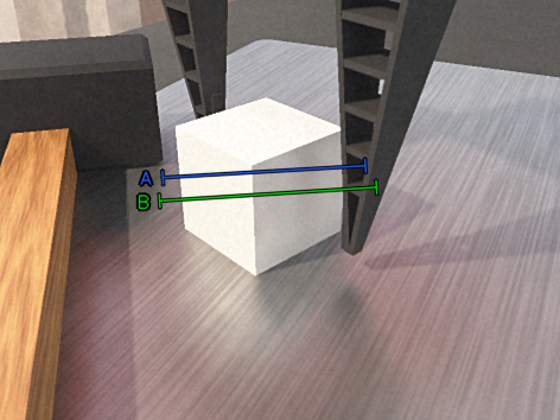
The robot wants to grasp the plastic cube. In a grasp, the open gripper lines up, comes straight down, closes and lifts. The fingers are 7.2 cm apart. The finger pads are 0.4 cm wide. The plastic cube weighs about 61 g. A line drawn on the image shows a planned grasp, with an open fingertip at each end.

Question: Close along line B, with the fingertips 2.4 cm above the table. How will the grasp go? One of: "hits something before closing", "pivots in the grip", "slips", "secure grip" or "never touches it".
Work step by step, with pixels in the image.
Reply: Open fingertips: [159, 200] and [376, 187]
Way in: clear.
The fingers overlap it by 1.7 cm from their tips.
They meet a corner or a slope.
That's too steep for friction to hold.
Answer: slips
